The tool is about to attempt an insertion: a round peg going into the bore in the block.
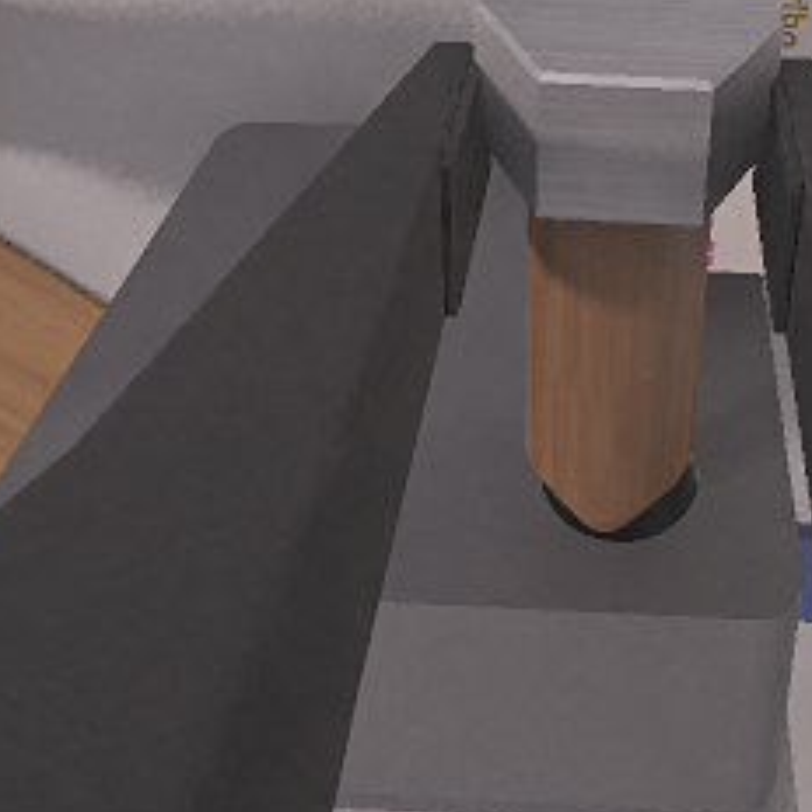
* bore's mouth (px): (619, 467)
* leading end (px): (605, 505)
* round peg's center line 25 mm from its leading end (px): (615, 297)
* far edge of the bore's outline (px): (620, 403)
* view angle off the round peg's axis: 38 degrees
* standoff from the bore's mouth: 1.4 mm
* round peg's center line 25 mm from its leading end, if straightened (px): (609, 297)
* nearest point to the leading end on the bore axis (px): (620, 457)
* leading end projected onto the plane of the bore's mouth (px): (604, 515)

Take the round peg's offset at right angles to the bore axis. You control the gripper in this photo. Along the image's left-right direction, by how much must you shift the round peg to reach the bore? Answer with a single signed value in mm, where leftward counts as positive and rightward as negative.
-1.3 mm

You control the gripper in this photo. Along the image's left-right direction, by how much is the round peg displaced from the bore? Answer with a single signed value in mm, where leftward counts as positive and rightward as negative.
+1.3 mm

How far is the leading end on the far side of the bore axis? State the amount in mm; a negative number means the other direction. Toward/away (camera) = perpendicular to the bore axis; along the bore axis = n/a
-5.2

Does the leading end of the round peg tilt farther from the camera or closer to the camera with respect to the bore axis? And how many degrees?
0 degrees

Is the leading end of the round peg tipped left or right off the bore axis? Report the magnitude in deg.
1 degree left
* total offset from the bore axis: 5.4 mm
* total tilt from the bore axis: 1 degree
